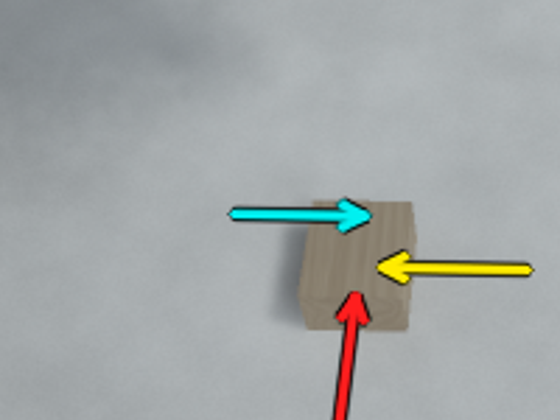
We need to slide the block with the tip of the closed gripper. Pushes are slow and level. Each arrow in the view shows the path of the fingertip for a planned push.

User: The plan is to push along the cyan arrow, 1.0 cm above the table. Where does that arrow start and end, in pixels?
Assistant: From (234, 213) to (364, 216)

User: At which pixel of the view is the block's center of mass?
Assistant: (359, 265)

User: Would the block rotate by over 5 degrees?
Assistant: Yes
